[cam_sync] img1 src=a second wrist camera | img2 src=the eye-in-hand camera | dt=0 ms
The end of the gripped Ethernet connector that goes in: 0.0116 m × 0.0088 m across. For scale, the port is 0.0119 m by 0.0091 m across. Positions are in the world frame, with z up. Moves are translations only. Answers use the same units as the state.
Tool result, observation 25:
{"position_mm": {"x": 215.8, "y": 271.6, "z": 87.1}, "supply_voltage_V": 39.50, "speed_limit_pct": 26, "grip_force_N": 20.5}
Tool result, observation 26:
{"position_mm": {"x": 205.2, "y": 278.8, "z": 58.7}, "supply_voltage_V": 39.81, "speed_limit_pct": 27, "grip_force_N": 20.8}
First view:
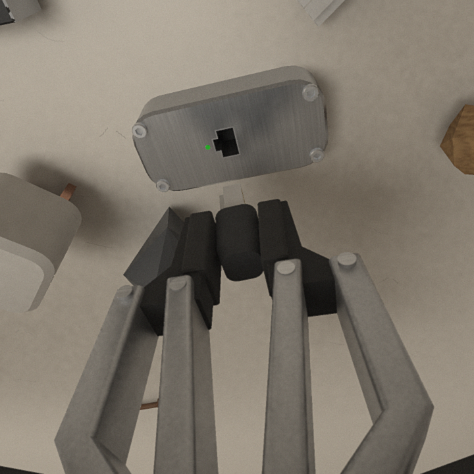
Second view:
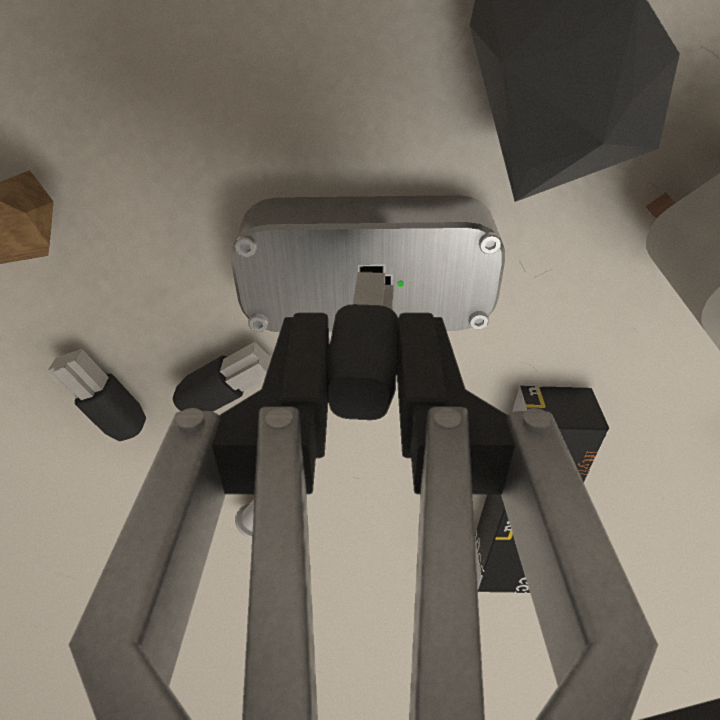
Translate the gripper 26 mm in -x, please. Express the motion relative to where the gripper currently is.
{"x": -26.0, "y": 0.0, "z": 0.0}
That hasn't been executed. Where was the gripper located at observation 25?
{"x": 215.8, "y": 271.6, "z": 87.1}
